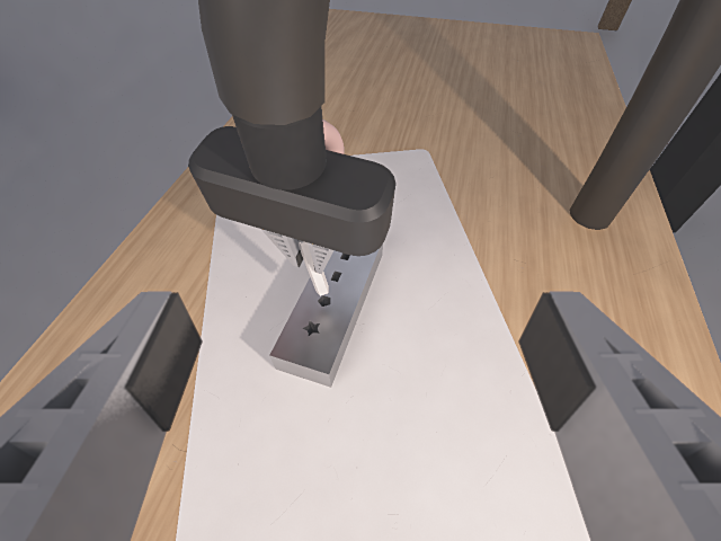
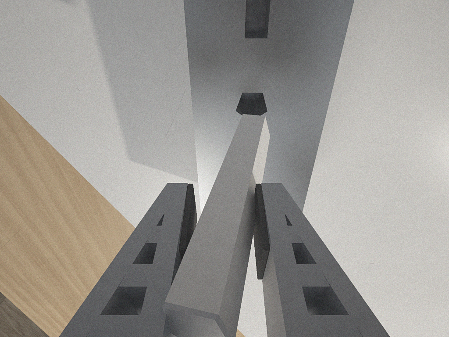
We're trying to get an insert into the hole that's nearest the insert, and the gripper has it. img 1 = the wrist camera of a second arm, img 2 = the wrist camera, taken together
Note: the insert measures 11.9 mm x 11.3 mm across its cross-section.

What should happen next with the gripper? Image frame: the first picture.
Swing the insert's back end 8 deg right and 5 deg closer to the camera, pivoting on its leading end. Shift the insert 0.7 mm farther from the camera. Then guide it straight in.
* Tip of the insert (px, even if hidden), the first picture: (322, 290)
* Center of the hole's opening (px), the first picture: (324, 301)
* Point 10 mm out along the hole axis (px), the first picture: (323, 294)
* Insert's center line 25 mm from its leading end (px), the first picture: (316, 272)
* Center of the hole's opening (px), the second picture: (251, 106)
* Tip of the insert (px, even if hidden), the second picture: (253, 128)
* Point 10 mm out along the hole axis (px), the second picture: (252, 117)
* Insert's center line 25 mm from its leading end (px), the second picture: (240, 170)
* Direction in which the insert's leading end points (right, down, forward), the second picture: [0.22, -0.56, 0.80]
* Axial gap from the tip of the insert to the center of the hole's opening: 17.3 mm
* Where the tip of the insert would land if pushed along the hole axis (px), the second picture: (251, 108)
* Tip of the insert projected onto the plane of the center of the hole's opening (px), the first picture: (324, 301)
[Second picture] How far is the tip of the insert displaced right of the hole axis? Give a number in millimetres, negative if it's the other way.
-0.1
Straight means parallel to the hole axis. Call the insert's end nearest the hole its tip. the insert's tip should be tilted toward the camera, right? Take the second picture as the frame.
yes
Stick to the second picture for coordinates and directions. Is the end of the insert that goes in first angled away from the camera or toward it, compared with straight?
away
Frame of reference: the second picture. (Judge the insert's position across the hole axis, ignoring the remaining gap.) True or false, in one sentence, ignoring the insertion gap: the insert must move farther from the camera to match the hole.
False, it must not move farther from the camera.
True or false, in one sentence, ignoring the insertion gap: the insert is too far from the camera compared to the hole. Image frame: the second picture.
True, it is too far from the camera.
